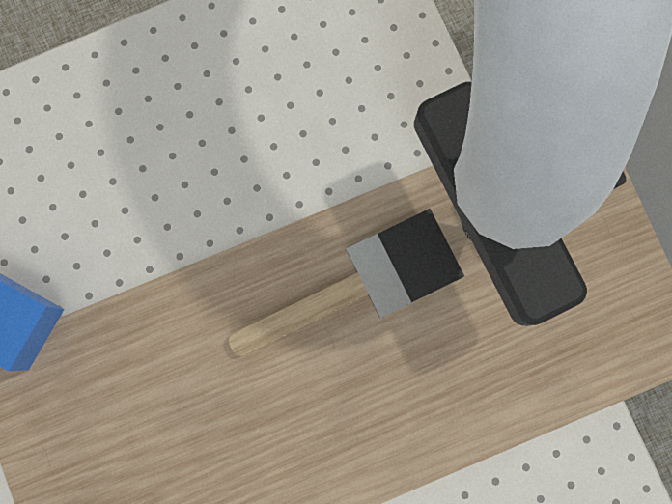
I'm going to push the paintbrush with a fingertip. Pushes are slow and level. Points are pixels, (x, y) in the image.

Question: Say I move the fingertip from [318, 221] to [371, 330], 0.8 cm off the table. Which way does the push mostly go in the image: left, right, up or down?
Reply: down

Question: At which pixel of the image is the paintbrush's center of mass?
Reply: [366, 282]

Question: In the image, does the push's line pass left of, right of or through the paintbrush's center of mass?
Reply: Left of it

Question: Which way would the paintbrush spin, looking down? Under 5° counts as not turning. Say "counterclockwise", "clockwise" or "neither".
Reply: counterclockwise
